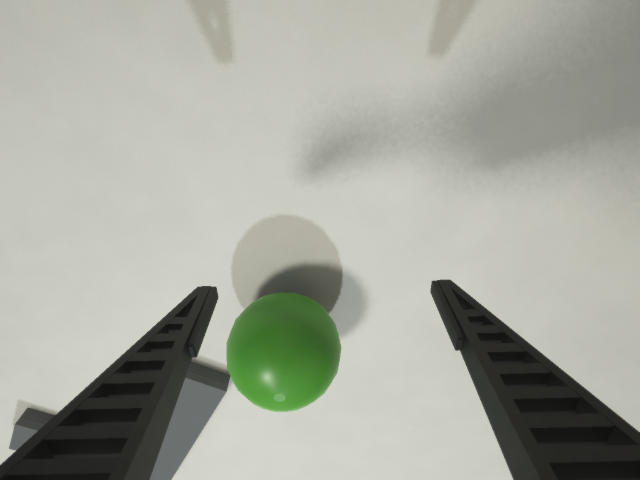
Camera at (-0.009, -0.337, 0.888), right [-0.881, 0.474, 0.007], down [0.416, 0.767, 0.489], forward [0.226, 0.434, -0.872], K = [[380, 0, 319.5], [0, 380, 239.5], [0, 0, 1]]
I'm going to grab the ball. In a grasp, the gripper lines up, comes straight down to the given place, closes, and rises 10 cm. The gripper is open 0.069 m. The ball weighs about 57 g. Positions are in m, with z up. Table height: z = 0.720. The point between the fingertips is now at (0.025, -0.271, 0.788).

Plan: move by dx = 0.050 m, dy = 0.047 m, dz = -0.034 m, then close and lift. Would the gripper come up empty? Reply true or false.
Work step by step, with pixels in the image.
Open fingertips: (207, 357) and (349, 354)
Their height above the table: 0.034 m
Way in: clear.
The fingers overlap it by 0.022 m from their tips.
Width at the pads: 0.053 m
Once gripped, the pads press on it about 10° from head-on.
Weight: about 57 g
Center of mass: (284, 349), 0.002 m horizontally from the middle of where it's gripped
The pads can hold that.
Answer: false

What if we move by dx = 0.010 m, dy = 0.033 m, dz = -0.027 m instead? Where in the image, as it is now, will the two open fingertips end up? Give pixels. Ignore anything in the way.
(258, 316) and (419, 312)

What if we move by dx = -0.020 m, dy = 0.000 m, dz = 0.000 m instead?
(271, 266) and (492, 260)

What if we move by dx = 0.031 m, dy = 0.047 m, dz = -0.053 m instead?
(245, 316) and (378, 312)

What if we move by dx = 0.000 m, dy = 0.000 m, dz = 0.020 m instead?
(201, 334) and (449, 328)
